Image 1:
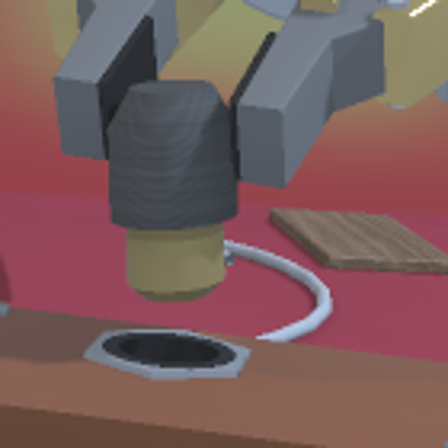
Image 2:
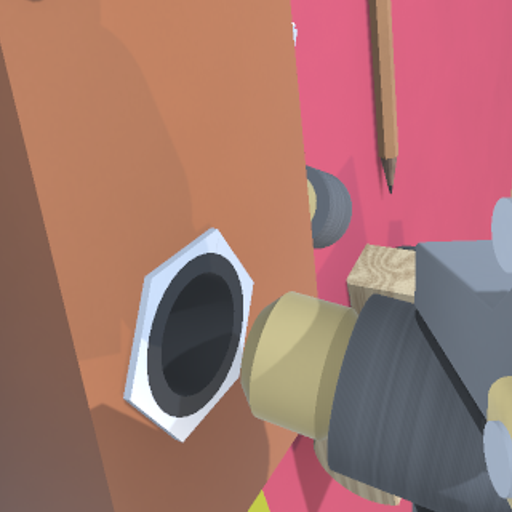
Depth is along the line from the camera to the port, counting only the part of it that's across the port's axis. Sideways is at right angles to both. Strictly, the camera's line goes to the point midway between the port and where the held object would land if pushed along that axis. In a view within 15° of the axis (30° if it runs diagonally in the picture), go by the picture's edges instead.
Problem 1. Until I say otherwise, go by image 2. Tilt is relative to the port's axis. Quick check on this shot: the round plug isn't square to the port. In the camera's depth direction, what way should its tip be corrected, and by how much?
Away from the camera, 8°

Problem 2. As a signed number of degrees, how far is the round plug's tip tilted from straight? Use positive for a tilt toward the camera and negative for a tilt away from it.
+8°

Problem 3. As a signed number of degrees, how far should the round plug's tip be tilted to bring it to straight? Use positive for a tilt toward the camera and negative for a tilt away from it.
-8°

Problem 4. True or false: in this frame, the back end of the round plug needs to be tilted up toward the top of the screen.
True

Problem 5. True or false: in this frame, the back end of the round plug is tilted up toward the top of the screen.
False
